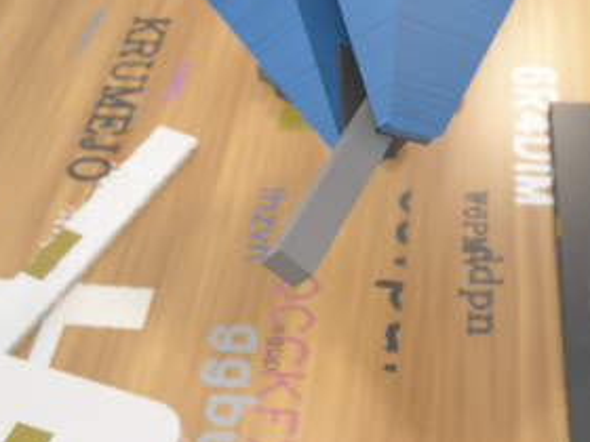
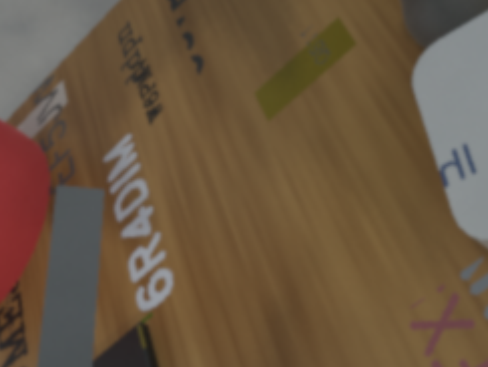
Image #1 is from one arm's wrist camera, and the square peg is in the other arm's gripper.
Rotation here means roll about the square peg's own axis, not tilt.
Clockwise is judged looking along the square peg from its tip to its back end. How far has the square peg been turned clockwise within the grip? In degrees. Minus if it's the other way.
-10

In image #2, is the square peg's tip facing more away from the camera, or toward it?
Away
